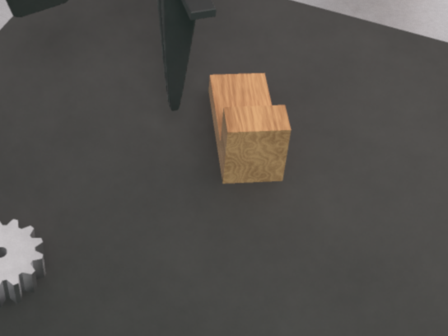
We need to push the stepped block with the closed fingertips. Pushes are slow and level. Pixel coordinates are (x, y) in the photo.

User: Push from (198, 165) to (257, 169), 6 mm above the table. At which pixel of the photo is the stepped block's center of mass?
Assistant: (247, 129)

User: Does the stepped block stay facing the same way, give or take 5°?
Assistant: No
